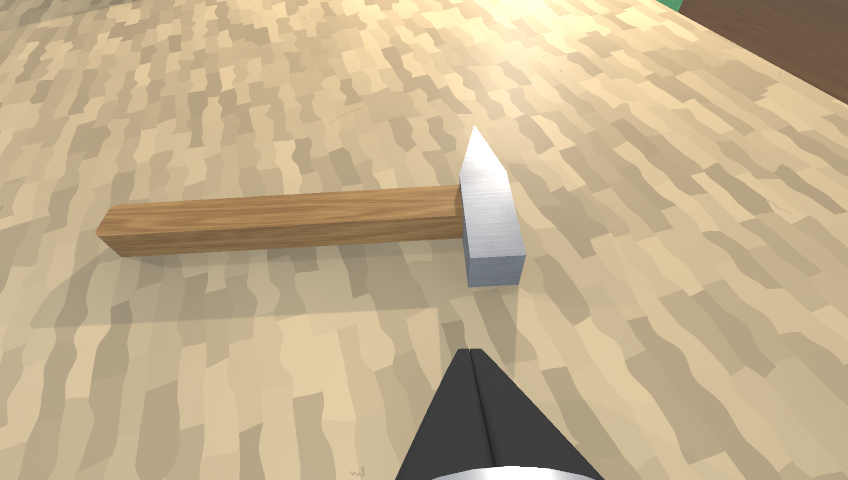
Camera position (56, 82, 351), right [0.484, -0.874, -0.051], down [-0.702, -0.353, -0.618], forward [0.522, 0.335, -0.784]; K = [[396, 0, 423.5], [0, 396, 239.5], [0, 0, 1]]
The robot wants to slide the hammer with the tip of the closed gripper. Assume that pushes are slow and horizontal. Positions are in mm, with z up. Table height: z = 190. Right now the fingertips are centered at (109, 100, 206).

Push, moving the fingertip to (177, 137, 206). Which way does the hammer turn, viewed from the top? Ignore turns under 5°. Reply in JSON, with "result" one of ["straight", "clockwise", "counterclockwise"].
{"result": "straight"}

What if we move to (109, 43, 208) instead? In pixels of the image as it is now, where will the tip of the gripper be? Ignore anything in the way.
(632, 442)

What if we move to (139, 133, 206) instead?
(431, 271)

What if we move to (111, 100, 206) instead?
(471, 360)

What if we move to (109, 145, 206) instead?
(370, 312)

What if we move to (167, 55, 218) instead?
(641, 275)

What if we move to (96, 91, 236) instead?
(483, 376)
